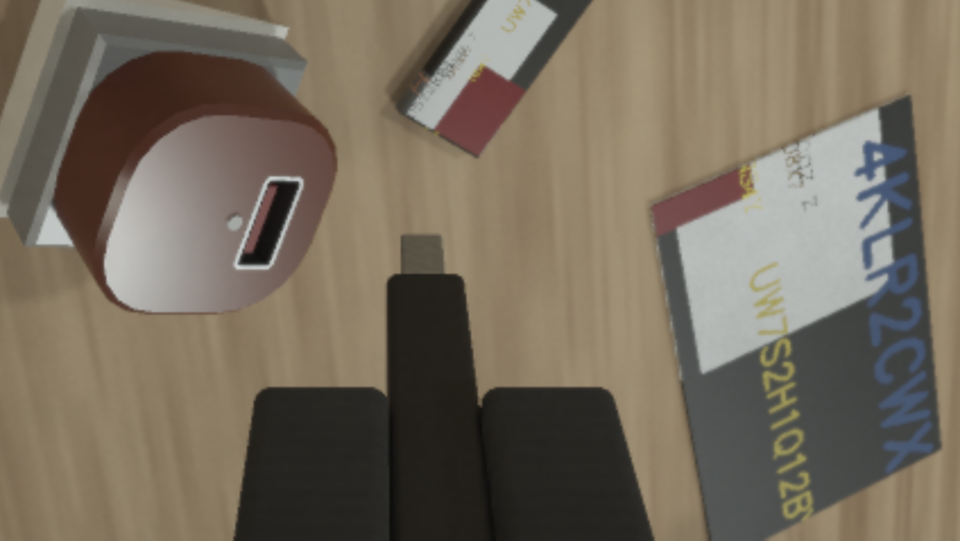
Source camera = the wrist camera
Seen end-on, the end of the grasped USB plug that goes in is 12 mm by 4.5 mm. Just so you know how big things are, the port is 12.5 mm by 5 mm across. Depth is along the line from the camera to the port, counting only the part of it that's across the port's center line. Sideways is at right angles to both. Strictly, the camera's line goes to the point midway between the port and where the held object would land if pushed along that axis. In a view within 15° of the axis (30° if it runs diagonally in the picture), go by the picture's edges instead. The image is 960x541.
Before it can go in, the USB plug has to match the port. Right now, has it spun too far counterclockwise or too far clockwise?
counterclockwise
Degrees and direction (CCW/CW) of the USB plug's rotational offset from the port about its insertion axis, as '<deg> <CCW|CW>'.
22 CCW
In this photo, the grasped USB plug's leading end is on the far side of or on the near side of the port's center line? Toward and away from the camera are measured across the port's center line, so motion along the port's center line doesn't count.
near side
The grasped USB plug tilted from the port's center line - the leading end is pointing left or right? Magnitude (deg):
right, 21°
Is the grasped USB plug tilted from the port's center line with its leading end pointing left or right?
right
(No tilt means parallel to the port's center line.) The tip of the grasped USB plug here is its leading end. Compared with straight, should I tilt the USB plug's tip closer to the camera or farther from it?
Closer to the camera.
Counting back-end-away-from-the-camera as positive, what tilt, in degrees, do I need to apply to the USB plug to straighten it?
25 degrees
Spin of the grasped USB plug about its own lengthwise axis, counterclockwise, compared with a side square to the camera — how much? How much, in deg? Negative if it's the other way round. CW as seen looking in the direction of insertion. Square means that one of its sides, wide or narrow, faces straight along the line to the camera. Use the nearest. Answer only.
-4
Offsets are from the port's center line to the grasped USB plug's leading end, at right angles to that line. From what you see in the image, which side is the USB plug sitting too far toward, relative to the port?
The right
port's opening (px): [268, 223]
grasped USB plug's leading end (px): [420, 282]
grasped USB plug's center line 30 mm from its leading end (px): [432, 469]
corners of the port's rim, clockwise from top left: [269, 179], [301, 181], [268, 266], [236, 265]
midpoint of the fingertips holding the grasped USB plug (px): [433, 482]
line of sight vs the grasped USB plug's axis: 31°
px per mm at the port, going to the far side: 5.7
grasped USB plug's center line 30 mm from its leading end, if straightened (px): [598, 471]
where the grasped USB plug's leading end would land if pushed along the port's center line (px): [301, 155]
